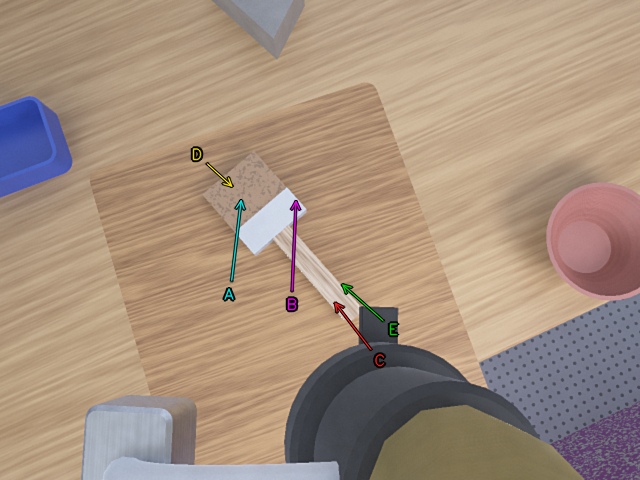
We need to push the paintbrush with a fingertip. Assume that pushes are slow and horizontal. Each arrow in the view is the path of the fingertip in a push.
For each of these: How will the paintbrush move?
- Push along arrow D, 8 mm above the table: It slides along with almost no turn.
